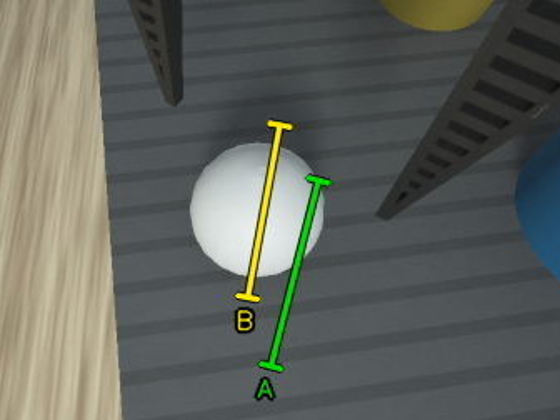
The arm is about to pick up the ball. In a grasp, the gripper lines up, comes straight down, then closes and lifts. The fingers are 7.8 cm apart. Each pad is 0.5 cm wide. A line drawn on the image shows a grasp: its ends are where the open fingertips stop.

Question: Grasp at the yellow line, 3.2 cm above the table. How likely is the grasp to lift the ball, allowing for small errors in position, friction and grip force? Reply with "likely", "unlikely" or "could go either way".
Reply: likely
